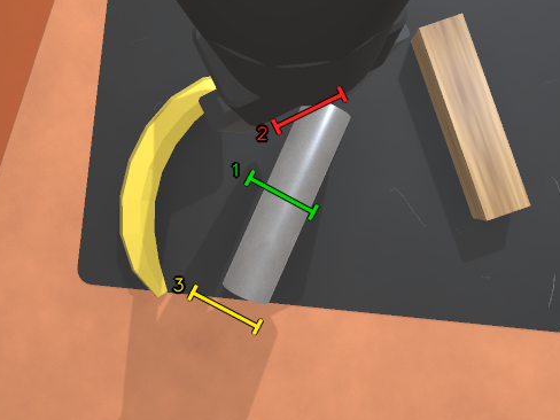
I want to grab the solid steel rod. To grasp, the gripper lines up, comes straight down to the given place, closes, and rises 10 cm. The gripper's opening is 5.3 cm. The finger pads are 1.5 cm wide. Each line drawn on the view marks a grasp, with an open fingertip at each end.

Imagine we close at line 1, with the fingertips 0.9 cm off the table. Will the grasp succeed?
Yes
